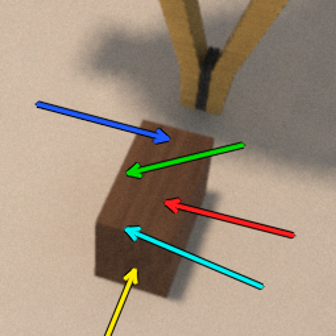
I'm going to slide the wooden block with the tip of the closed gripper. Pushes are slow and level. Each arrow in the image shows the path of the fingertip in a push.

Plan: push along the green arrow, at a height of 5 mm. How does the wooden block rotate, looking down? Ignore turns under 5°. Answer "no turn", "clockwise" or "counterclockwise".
counterclockwise
